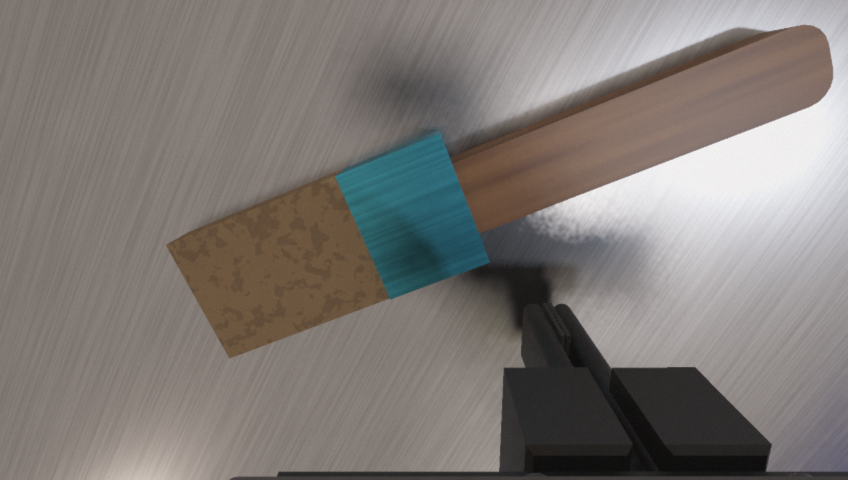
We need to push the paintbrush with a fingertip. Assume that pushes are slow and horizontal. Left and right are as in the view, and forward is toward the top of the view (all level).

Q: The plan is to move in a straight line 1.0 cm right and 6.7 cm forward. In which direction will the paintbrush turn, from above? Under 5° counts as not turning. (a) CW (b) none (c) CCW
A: c

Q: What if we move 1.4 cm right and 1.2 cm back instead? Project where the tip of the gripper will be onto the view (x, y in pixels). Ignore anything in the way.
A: (595, 372)

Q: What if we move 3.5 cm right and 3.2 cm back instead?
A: (662, 436)
